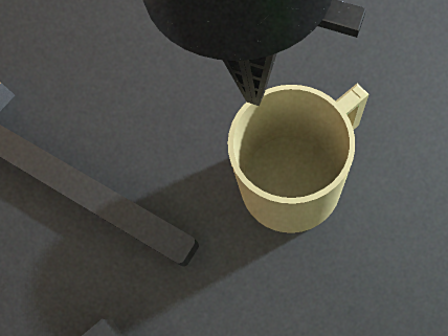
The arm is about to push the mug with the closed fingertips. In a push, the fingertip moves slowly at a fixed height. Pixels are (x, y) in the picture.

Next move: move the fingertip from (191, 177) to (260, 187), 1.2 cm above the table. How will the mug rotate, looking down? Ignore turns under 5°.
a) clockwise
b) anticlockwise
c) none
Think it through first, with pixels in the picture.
In the picture, it goes mostly right.
The center of mass is at (297, 161). Projected to the push's height, it's at (296, 171).
The push's line passes below the center of mass.
Pushing right, below the center of mass, turns it counterclockwise.
Answer: b
